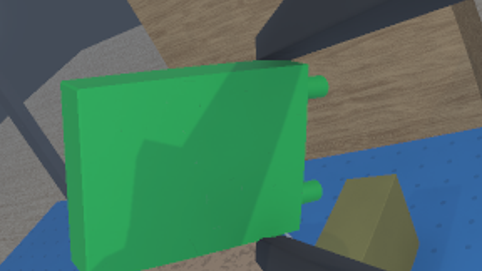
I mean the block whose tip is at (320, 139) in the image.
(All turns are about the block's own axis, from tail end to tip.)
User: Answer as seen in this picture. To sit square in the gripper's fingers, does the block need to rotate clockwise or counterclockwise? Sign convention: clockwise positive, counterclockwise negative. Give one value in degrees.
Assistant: -15
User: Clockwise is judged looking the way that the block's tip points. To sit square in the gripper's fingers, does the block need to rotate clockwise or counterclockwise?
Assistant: Counterclockwise
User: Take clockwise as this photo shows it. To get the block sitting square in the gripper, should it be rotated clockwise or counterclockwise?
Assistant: Counterclockwise
